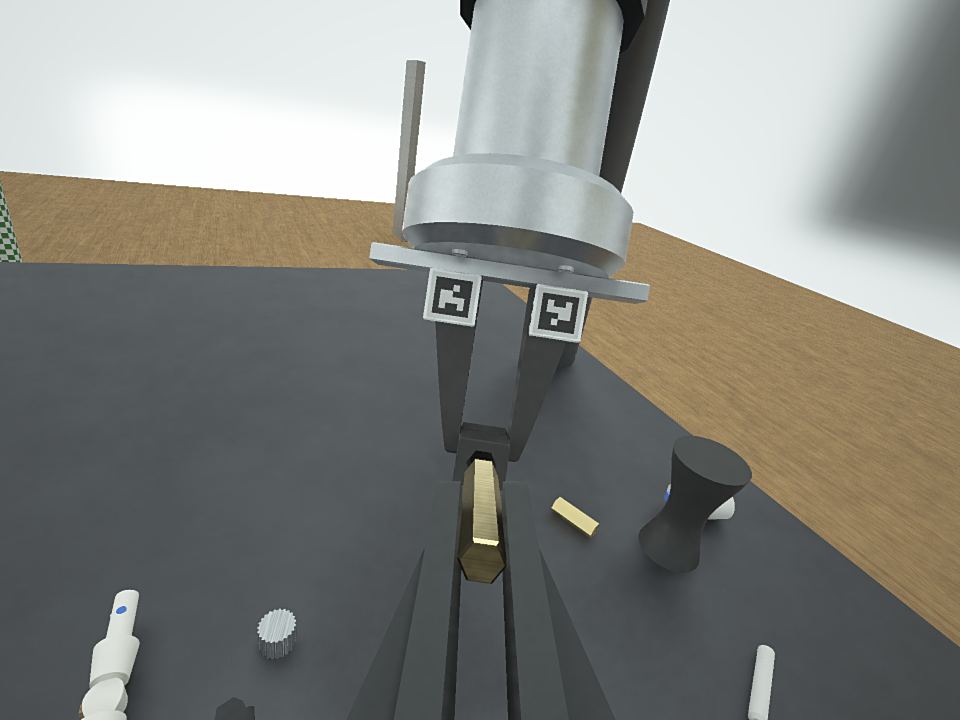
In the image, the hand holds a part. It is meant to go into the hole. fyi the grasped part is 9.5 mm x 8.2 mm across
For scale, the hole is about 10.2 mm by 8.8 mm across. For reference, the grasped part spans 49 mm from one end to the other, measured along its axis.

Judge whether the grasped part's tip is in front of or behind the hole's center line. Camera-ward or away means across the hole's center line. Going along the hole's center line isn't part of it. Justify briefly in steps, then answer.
Tip at (481, 473), hole at (481, 464)
Gap along the axis ≈ 21.6 mm
Pushed straight in, it lands at (481, 452)
Its miss has a component of 11.9 px toward the viewer
Scale that way ≈ 2.99 px/mm
Offset = 11.9 / 2.99 = 4.0 mm
Final answer: in front

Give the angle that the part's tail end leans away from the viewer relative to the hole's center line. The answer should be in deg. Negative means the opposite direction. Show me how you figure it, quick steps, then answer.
If it were straight, the part would be seen about 18° from end-on
It's seen about 18° from end-on
Its tail end leans 18 - 18 = 0°
Final answer: 0

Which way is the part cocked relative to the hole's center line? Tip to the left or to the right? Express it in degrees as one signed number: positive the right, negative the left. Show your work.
Tip at (481, 473)
30 mm back along its center line: (481, 518)
If it were straight, that would be at (481, 517)
The difference has a component of 0.6 px to the right
At about 4.54 px/mm, that's 0.6 / 4.54 = 0.1 mm
Its tail end leans asin(0.1 / 30) = 0° that way
Final answer: 0
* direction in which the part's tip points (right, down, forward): [0.00, -0.09, 1.00]
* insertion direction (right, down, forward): [0.00, -0.09, 1.00]
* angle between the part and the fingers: 19°
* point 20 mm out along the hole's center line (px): (481, 485)
